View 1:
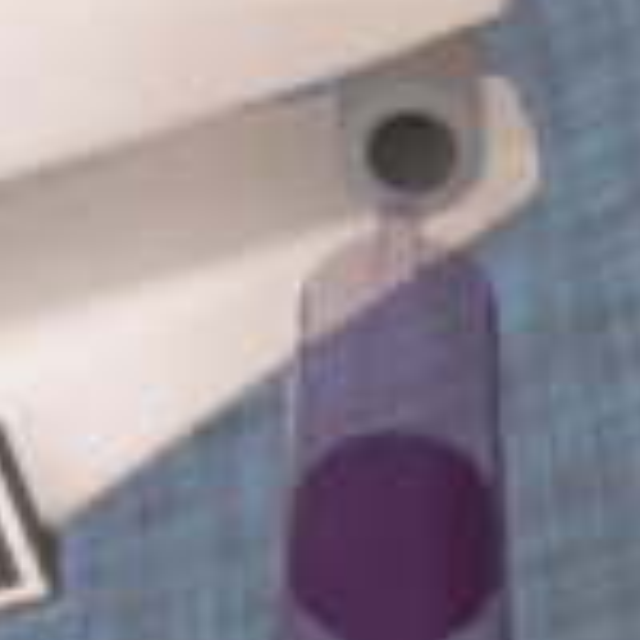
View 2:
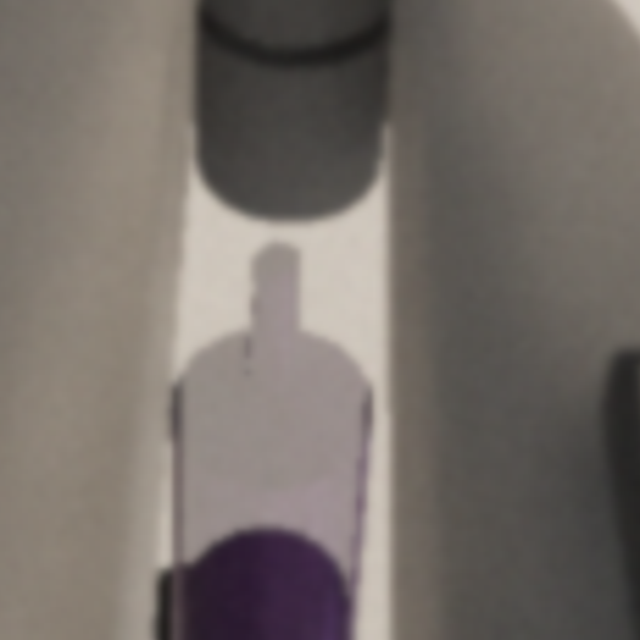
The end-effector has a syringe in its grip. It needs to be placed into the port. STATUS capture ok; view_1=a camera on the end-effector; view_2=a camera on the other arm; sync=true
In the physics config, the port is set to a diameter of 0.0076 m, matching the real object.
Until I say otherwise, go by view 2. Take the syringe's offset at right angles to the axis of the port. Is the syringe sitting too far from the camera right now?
No

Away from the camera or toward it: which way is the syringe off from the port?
toward

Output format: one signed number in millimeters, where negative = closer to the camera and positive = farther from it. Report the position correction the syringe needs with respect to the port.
0.8
